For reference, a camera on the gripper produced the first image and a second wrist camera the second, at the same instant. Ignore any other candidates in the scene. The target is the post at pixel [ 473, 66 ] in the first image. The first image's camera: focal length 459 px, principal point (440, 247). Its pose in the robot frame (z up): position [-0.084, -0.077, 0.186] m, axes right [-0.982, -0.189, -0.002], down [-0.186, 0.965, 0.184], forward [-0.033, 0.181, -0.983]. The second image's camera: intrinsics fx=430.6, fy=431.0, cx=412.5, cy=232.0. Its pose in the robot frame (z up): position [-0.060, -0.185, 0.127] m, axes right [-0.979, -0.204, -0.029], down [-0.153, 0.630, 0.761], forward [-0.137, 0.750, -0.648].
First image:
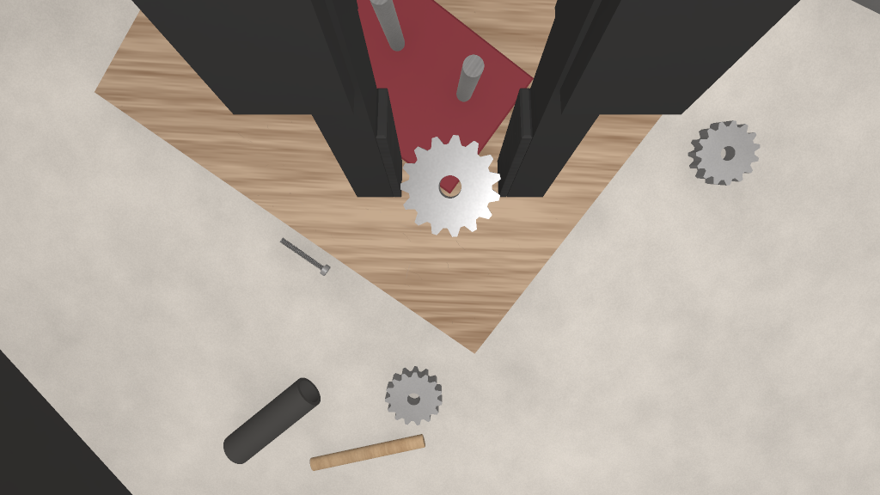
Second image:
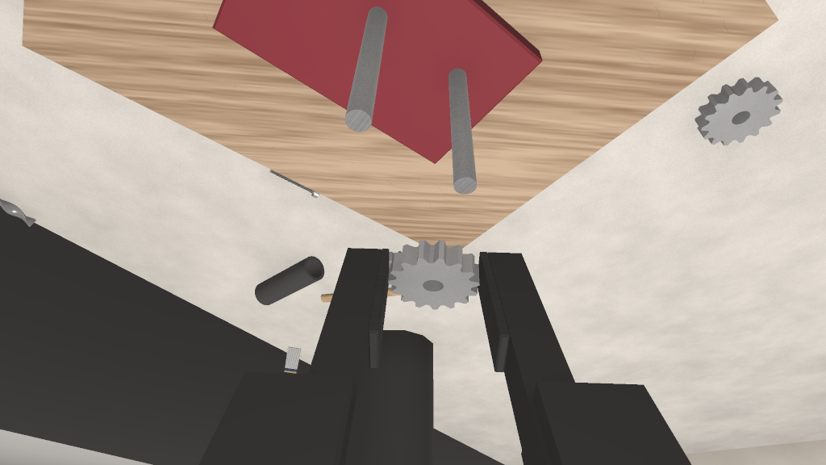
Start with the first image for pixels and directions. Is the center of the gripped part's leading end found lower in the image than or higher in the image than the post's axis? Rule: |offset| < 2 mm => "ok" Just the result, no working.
Lower

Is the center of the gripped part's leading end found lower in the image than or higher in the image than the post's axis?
Lower

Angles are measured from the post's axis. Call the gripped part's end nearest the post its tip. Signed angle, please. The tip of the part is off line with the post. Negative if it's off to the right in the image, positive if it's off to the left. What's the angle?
-3°

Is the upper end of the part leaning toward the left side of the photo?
Yes

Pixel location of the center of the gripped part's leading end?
(450, 185)

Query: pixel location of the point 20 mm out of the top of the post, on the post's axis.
(478, 50)

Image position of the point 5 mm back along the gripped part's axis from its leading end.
(450, 186)

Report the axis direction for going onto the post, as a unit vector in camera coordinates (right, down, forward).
[0.00, -0.18, 0.98]

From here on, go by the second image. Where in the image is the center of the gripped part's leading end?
(434, 267)

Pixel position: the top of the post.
(465, 185)

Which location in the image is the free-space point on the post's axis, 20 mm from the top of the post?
(469, 241)

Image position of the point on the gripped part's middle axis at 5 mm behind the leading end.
(433, 280)

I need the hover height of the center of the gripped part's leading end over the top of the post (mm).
2.5 mm

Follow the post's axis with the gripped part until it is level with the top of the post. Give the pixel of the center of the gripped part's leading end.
(434, 261)

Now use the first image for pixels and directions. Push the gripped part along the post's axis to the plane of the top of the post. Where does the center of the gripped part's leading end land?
(450, 185)

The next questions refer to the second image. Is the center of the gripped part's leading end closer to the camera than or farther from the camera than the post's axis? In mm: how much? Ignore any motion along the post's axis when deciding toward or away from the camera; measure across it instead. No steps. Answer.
Farther, 35.0 mm

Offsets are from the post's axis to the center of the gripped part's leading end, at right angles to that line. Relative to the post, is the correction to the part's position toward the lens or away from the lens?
Toward the lens
